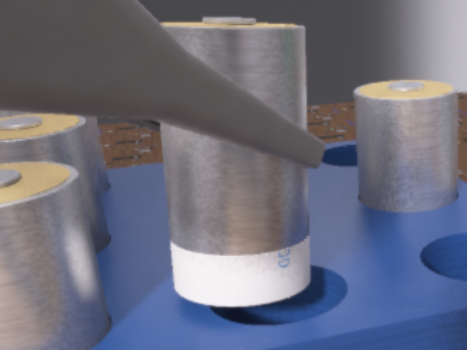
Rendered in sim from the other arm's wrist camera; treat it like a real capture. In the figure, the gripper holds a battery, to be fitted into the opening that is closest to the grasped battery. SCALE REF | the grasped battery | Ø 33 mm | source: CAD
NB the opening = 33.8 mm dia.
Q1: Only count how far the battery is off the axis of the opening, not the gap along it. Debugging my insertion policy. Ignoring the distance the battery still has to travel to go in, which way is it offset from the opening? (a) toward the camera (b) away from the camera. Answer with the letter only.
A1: b
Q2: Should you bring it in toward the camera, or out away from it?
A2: In toward the camera
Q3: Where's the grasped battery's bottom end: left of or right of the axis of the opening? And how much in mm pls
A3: left, 8.2 mm
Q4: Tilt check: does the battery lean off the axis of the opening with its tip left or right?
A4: left
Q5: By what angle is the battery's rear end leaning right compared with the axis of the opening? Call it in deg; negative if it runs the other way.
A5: 4
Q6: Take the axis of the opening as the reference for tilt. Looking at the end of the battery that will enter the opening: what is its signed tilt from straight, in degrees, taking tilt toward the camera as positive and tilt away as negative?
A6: 4°
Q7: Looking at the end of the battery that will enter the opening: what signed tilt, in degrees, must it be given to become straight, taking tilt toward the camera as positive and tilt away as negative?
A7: -4°
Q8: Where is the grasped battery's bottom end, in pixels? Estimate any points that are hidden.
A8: (243, 281)
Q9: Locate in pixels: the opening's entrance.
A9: (279, 292)
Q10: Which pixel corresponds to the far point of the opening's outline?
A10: (274, 264)
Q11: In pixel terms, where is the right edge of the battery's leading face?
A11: (310, 277)
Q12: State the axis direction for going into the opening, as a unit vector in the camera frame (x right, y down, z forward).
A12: [0.03, 0.92, 0.40]
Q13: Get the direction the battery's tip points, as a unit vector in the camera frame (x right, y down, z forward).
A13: [-0.02, 0.94, 0.33]
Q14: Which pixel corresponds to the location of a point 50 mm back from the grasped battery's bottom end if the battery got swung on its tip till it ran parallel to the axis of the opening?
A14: (218, 77)
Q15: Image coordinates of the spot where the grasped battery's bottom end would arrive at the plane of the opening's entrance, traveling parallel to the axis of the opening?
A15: (244, 286)
